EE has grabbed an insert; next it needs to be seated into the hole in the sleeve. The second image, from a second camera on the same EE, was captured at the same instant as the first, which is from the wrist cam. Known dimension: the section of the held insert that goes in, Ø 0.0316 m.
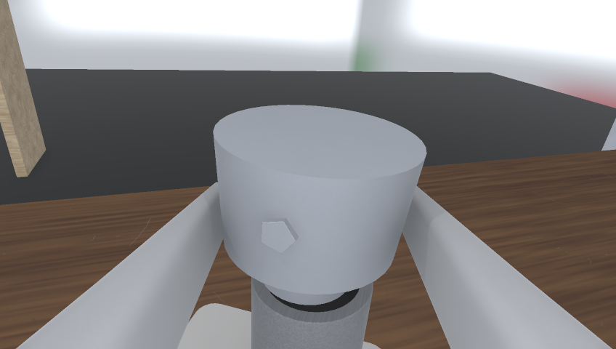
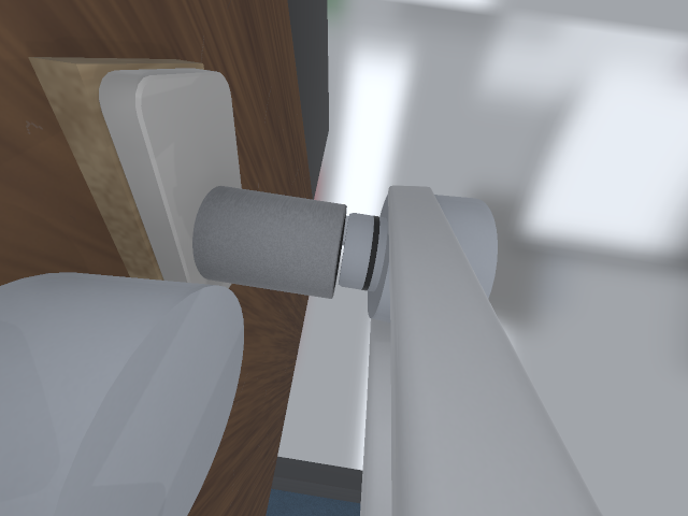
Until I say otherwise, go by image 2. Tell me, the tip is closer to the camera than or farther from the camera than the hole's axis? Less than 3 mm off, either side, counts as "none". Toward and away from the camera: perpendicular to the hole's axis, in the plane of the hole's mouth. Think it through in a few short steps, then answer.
Image 2: tip at (343, 249), hole at (339, 252)
Image 1: tip at (306, 272), hole at (312, 275)
Let g be the gap along the axis, d the offset away from image 2's camera, and s the offset downward in image 2
s ≈ -1.5 mm
In image 2 it looks 1.5 mm out along the axis: 1.0 g + 0.03 d = 1.5
In image 1 it looks -2.3 mm across the axis (right is positive): 0.72 d + 0.7 s = -2.3
Solving: g = 1.6 mm, d = -1.7 mm
=> none
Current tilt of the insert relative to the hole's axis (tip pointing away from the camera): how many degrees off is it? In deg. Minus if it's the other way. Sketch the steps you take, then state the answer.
If it were straight, the insert would be seen about 89° from end-on
It's seen about 90° from end-on
Its tail end leans 90 - 89 = 1° farther from the camera, so its tip points closer to the camera
=> -1
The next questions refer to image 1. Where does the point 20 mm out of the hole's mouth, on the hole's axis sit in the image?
(317, 225)
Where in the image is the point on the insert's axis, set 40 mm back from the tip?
(317, 162)
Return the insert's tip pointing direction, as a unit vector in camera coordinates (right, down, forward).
[-0.09, 0.90, 0.43]
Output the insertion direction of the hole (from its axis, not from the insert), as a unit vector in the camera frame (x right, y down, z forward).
[-0.07, 0.90, 0.44]
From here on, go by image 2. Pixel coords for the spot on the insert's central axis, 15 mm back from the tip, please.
(378, 254)
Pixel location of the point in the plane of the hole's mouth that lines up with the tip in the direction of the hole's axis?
(340, 248)
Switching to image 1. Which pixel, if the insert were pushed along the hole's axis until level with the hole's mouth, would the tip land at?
(305, 275)
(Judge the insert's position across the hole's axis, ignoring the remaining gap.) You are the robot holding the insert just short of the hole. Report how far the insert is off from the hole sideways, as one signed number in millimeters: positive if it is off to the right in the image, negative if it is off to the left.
-2.3 mm
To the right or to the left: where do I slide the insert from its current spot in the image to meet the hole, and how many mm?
To the right, 2.3 mm
